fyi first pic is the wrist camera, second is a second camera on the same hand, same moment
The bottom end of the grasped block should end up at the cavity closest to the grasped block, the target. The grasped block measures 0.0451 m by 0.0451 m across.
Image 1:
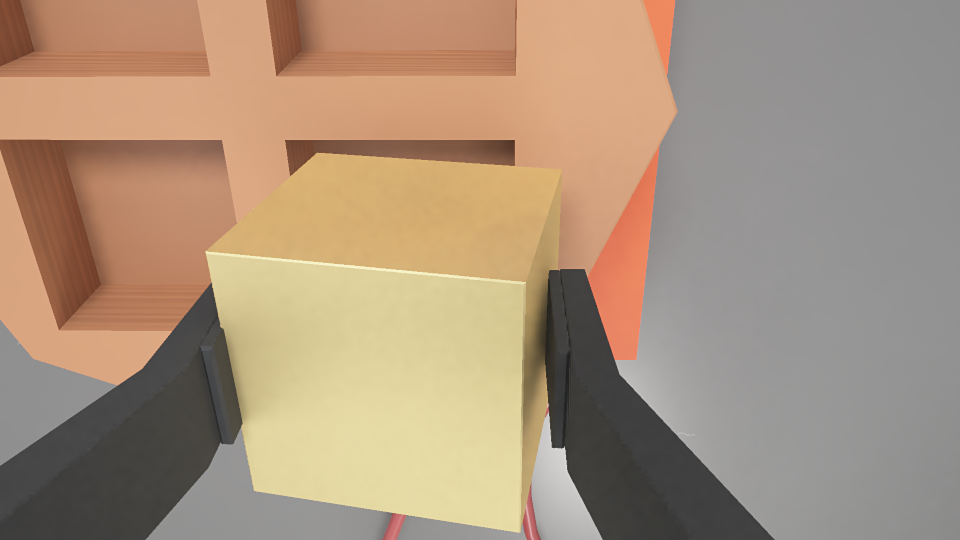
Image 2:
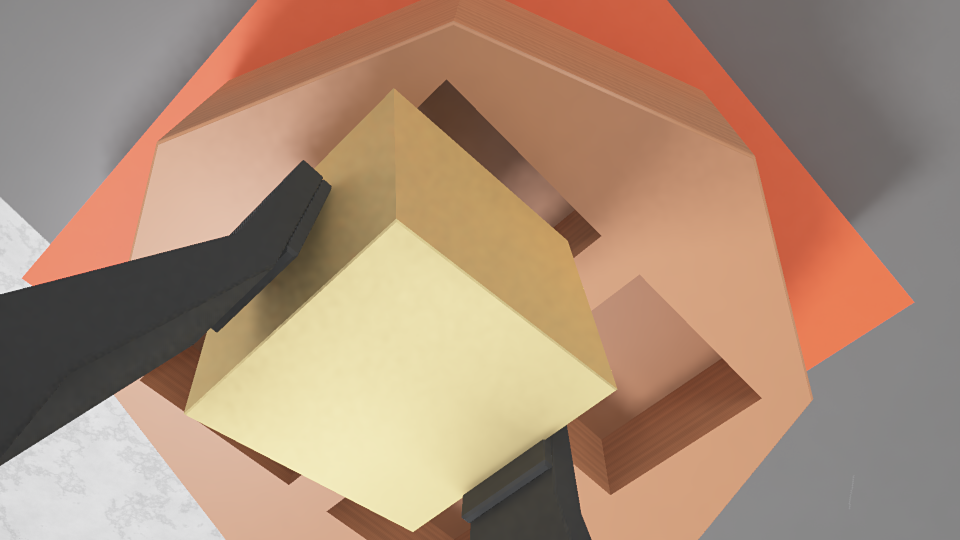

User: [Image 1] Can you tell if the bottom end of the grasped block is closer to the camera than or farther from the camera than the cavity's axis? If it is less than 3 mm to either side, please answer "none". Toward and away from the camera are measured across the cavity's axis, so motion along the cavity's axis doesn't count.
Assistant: Closer
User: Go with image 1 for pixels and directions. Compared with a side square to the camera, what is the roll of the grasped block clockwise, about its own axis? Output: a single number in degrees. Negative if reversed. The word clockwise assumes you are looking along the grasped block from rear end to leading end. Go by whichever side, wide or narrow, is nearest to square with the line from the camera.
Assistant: -26
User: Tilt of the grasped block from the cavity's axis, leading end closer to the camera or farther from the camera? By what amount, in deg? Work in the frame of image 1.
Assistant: 2° closer
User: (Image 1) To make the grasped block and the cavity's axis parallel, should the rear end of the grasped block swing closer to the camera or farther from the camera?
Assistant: Closer
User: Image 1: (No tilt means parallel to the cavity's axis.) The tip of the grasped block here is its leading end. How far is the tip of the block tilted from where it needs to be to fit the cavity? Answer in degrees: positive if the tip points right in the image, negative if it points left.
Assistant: +10°
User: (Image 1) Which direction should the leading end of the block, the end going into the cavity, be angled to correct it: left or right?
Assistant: left
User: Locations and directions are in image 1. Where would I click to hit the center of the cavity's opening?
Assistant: (405, 243)
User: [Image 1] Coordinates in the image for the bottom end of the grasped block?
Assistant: (440, 270)
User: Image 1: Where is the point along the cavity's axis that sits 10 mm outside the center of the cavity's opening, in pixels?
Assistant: (400, 265)
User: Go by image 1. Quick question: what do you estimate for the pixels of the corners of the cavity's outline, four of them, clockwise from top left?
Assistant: (284, 139), (515, 139), (512, 333), (311, 332)
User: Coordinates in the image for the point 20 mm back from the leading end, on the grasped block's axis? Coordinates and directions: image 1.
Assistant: (411, 326)
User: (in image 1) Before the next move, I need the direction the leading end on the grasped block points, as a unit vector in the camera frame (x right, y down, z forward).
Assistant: [0.21, -0.47, 0.86]
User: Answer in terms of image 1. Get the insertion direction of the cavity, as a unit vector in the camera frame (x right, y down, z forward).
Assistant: [0.03, -0.48, 0.88]
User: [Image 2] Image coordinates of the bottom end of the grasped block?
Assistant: (401, 246)
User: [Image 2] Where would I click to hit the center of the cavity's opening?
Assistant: (447, 232)
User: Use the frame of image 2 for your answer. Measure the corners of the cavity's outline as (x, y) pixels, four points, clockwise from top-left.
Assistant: (294, 228), (446, 79), (601, 236), (448, 358)
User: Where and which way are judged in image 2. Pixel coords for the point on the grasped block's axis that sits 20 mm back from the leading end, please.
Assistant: (403, 313)
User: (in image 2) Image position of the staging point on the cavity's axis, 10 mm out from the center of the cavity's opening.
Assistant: (444, 254)
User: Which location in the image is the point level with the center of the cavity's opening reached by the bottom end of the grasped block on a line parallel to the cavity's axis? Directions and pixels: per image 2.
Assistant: (410, 211)
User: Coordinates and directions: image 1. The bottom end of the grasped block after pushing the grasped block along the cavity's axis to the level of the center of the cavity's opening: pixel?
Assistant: (446, 234)
